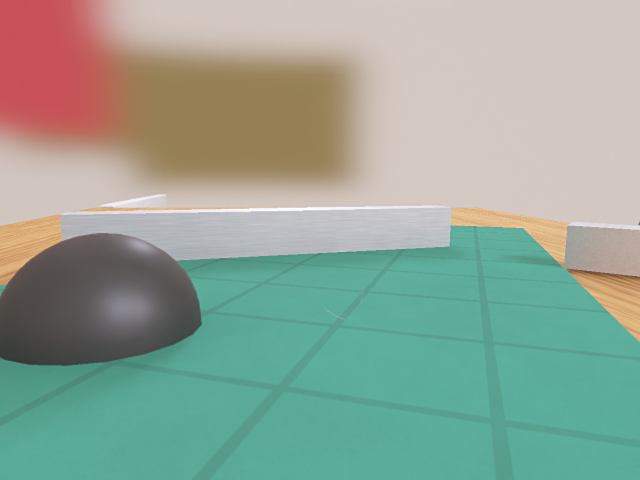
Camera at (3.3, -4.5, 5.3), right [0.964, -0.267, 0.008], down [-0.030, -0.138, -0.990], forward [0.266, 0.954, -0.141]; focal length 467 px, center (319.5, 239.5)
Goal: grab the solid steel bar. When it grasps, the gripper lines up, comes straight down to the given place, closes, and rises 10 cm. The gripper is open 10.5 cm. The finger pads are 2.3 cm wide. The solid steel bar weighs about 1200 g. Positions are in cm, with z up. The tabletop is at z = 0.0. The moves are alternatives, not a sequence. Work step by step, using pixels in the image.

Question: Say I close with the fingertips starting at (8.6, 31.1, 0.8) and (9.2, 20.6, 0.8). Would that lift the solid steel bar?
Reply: Open fingertips: (262, 230) and (300, 252)
Their height above the table: 0.8 cm
Way in: clear.
The fingers overlap it by 2.0 cm from their tips.
Width at the pads: 2.0 cm
Once gripped, the pads press on it head-on.
Weight: about 1200 g
Center of mass: (278, 231), 0.1 cm horizontally from the middle of where it's gripped
The pads can hold that.
Answer: Yes

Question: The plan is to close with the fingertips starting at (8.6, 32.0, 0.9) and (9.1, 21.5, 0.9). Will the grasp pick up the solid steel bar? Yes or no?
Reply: Open fingertips: (260, 228) and (296, 249)
Their height above the table: 0.9 cm
Way in: clear.
The fingers overlap it by 2.0 cm from their tips.
Width at the pads: 2.0 cm
Once gripped, the pads press on it head-on.
Weight: about 1200 g
Center of mass: (278, 231), 0.1 cm horizontally from the middle of where it's gripped
The pads can hold that.
Answer: Yes

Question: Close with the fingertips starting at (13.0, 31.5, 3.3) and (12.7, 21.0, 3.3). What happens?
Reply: Open fingertips: (316, 198) and (359, 207)
Their height above the table: 3.3 cm
Way in: clear.
Between the pads: nothing. They close 0.4 cm short of it.
Answer: The fingers miss it, and close on air.

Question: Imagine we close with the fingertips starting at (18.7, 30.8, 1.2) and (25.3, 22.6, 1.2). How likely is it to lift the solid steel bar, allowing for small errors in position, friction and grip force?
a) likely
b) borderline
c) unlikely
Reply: Open fingertips: (385, 223) and (520, 234)
Their height above the table: 1.2 cm
Way in: clear.
The fingers overlap it by 1.7 cm from their tips.
They meet a corner or a slope.
That's too steep for friction to hold.
Answer: c
